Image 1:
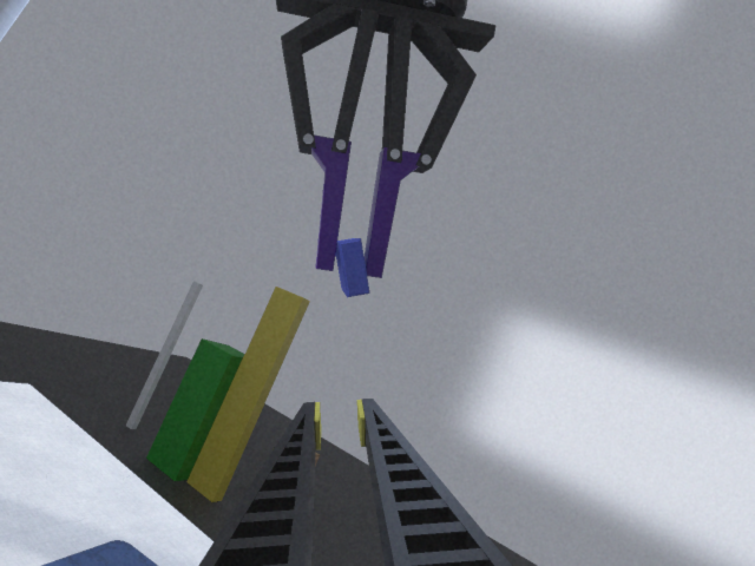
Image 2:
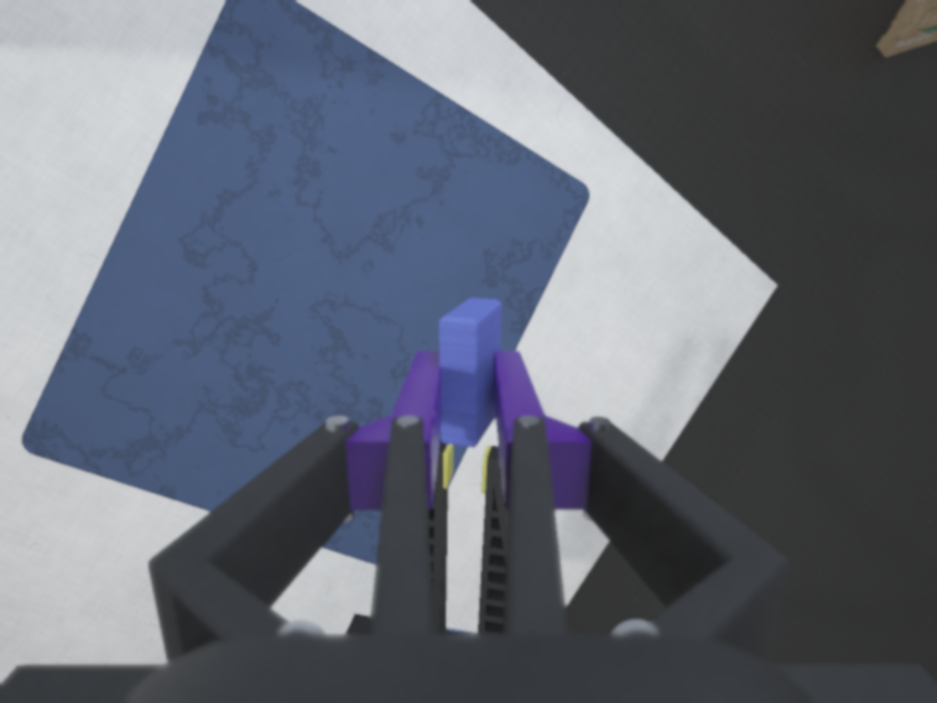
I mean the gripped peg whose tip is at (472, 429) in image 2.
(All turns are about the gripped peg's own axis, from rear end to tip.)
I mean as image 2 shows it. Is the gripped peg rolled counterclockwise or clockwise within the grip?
clockwise

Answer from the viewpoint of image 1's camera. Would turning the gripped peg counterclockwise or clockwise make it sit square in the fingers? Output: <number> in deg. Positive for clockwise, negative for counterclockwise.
17.7
